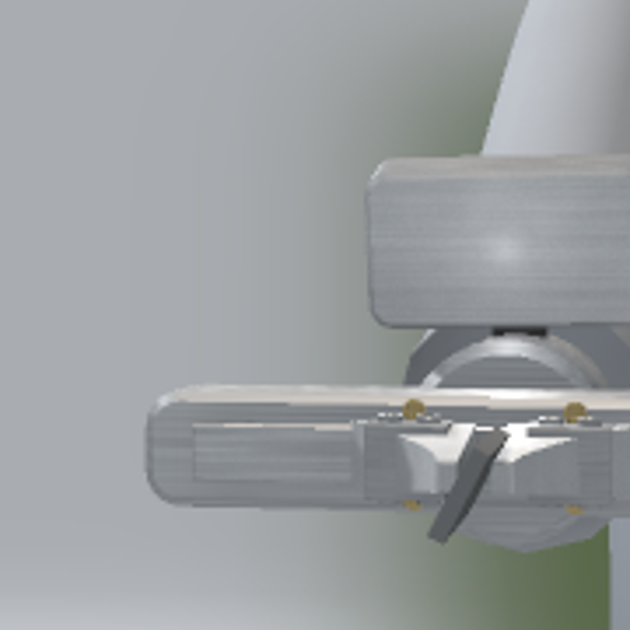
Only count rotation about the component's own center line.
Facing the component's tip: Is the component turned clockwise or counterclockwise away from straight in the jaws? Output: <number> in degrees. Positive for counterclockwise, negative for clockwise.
-27.5
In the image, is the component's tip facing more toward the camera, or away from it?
toward
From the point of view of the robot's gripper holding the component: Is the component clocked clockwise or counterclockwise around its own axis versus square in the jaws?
counterclockwise
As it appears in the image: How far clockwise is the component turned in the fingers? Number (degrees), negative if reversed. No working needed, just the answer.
27.5
